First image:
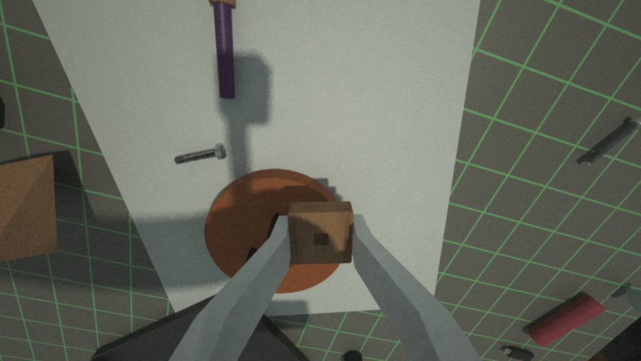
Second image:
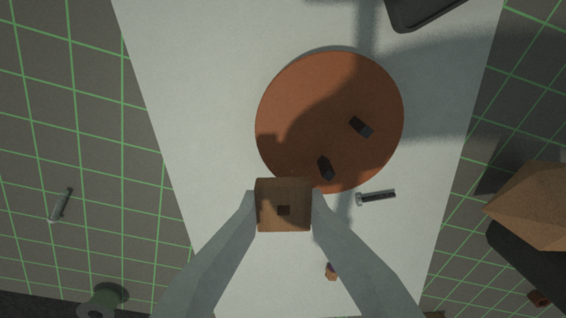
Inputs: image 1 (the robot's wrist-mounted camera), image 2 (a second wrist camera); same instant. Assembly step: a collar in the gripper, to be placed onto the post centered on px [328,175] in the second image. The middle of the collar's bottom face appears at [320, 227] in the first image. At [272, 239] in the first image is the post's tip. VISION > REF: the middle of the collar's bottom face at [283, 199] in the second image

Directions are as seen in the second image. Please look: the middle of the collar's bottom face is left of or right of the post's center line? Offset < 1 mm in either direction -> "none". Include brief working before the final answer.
Leading end at [283, 199], post at [328, 175]
Gap along the axis ≈ 7.8 mm
Pushed straight on, it lands at [283, 193]
Its miss has a component of 48.1 px left
Scale that way ≈ 1.34 px/mm
Offset = 48.1 / 1.34 = 35.9 mm
So: left
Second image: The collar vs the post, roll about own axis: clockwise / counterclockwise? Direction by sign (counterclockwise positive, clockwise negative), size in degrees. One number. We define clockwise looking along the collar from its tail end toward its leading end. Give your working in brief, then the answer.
Across its leading end, its midline runs from [257, 200] to [309, 199]
Matched to the post, that would run from [261, 187] to [304, 211]
So it's rolled about 35° counterclockwise
So: 35
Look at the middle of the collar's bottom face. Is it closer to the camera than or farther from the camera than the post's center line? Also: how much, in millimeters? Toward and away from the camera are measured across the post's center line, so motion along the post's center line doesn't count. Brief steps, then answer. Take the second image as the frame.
The second image: leading end at [283, 199], post at [328, 175]
The first image: leading end at [320, 227], post at [272, 239]
Let g be the gap along the axis, d the offset away from the second image's camera, and s the offset to the right in the second image
s ≈ -36.0 mm
In the second image it looks 4.7 mm out along the axis: 0.52 g + 0.84 d + 0.17 s = 4.7
In the first image it looks -13.8 mm out along the axis: 0.63 g - 0.69 d + 0.36 s = -13.8
Solving: g = 7.6 mm, d = 8.2 mm
So: farther, 8.2 mm
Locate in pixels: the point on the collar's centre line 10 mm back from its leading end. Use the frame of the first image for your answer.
[321, 236]
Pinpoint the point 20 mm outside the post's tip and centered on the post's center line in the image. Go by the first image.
[267, 259]
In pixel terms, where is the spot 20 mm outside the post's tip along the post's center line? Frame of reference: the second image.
[334, 190]
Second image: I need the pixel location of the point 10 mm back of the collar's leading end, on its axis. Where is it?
[283, 207]
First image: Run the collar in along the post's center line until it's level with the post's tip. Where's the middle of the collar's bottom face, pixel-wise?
[320, 220]
